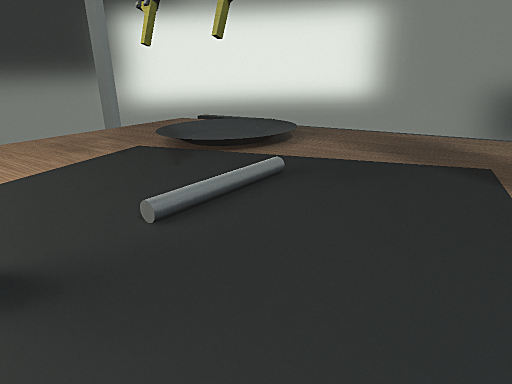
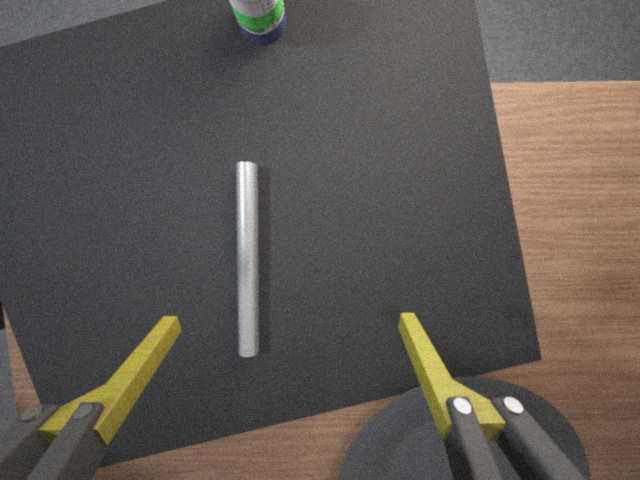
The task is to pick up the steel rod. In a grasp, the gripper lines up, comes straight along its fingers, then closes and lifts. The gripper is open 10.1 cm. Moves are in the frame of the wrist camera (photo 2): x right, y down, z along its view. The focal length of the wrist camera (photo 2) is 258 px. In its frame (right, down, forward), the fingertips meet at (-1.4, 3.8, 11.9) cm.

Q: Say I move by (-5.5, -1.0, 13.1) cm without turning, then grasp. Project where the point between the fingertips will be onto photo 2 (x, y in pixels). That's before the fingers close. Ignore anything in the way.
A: (248, 268)

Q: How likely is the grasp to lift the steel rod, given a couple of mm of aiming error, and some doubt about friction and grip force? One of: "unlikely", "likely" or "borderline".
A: unlikely

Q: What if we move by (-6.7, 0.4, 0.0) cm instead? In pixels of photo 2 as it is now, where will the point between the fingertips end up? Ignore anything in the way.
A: (142, 330)

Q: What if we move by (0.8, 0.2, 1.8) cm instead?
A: (309, 315)

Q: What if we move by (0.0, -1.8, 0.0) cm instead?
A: (289, 282)

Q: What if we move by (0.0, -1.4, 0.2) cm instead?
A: (290, 290)

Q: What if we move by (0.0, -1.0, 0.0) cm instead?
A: (289, 300)

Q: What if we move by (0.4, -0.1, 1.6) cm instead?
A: (300, 310)

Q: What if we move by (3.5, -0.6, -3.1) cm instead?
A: (381, 334)

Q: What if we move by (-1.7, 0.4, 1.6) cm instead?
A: (261, 320)
